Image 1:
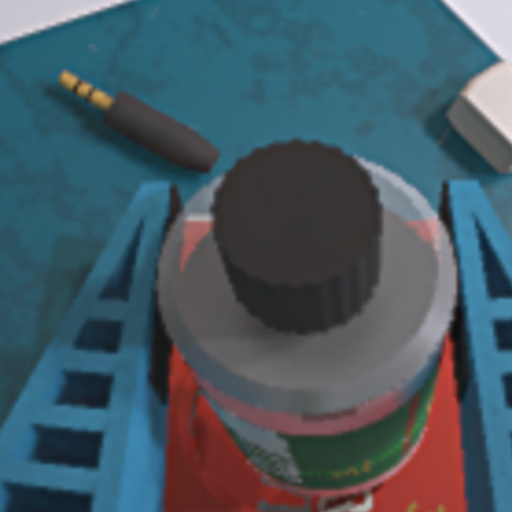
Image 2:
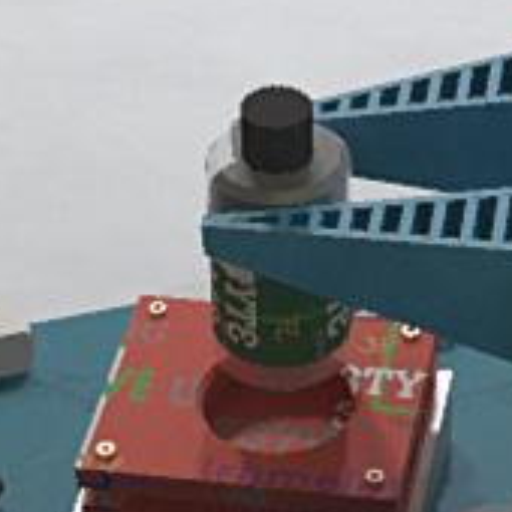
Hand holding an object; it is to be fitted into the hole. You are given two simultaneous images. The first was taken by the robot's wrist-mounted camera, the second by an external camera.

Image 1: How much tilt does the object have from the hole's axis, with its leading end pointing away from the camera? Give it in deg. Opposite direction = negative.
1.1
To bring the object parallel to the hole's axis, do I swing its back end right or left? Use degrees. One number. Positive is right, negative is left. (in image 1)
1.2
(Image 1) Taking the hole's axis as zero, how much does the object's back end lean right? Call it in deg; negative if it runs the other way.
-1.2
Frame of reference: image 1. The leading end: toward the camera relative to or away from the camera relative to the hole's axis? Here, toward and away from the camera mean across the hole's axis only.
toward
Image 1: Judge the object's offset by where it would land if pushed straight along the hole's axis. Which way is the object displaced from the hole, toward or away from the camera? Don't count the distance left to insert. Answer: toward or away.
toward
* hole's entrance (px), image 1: (291, 417)
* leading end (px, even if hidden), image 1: (327, 406)
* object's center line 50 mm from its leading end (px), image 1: (306, 281)
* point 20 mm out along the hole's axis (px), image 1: (283, 381)
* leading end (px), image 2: (282, 350)
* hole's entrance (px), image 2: (277, 397)
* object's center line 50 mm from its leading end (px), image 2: (278, 169)
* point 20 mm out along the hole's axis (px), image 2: (274, 326)
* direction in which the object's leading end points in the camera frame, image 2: [0.00, 0.78, 0.62]
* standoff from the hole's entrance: 8.6 mm
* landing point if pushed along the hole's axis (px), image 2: (284, 380)
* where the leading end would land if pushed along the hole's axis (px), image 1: (328, 420)
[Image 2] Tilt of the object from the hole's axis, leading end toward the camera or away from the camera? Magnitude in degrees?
away, 1.3°
